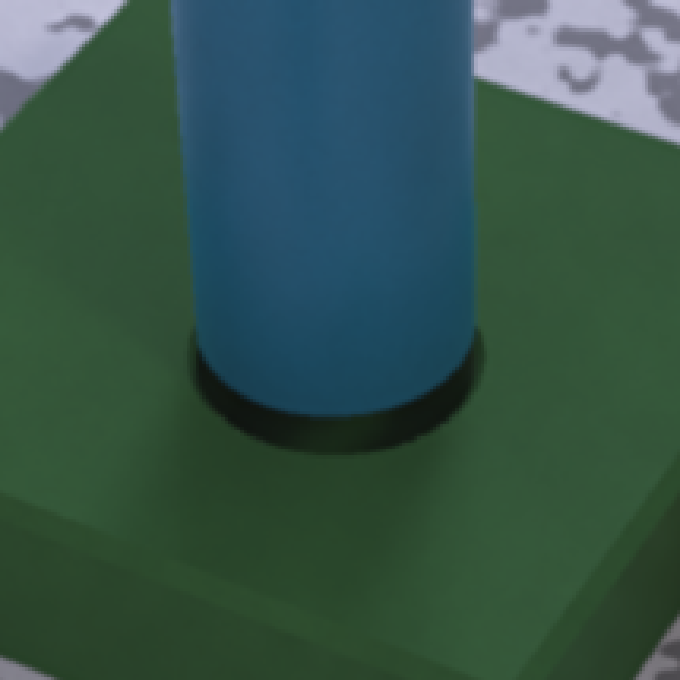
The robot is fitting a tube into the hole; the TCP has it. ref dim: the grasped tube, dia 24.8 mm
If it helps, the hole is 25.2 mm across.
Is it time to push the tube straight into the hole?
Yes. It's lined up and straight, so slide it straight in.
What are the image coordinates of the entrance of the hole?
[335, 354]
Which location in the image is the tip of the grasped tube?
[336, 321]
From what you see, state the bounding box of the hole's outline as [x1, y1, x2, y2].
[196, 265, 475, 448]
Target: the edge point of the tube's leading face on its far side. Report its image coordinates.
[336, 232]
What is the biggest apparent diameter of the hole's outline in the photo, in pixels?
280 px
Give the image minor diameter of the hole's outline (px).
184 px
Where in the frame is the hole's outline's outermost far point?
[336, 264]
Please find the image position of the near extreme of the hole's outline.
[335, 449]
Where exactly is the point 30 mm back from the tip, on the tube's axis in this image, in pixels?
[324, 44]
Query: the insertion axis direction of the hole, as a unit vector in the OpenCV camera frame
[-0.01, 0.66, 0.75]
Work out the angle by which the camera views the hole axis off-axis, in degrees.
49.2 degrees
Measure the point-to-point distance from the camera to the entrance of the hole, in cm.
33.8 cm
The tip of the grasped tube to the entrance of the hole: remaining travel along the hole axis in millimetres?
4 mm
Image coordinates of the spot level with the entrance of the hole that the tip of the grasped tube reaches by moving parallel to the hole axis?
[335, 354]
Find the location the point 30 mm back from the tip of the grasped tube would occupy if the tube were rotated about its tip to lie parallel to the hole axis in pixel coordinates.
[336, 42]
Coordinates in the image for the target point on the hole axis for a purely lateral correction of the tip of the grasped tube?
[336, 321]
